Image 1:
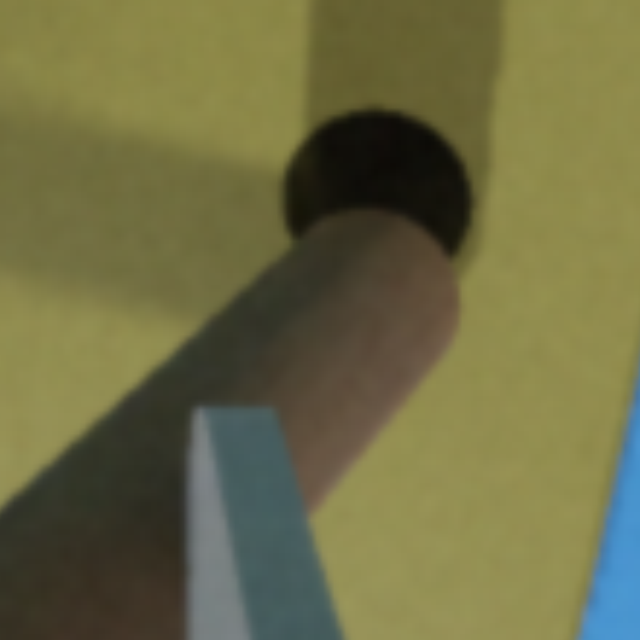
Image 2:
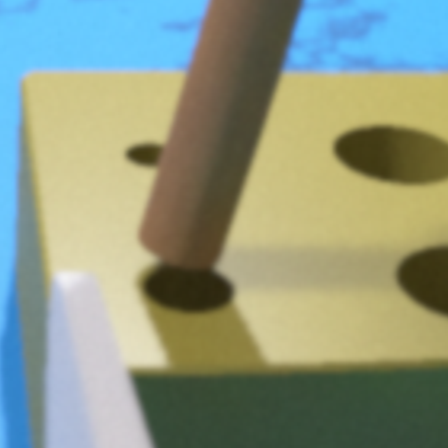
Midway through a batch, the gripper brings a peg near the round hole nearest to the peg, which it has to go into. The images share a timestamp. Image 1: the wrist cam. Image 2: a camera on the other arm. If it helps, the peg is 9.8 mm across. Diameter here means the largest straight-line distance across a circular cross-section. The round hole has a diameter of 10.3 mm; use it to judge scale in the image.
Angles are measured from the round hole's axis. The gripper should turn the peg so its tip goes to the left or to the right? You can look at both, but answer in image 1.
So the tip goes to the left.
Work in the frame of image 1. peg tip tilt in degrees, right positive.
12
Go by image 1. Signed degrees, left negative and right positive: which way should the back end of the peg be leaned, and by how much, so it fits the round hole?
+12°
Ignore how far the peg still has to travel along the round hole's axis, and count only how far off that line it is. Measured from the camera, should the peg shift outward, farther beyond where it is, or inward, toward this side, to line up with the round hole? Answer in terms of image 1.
Inward
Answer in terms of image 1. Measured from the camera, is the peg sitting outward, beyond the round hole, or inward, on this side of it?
Outward
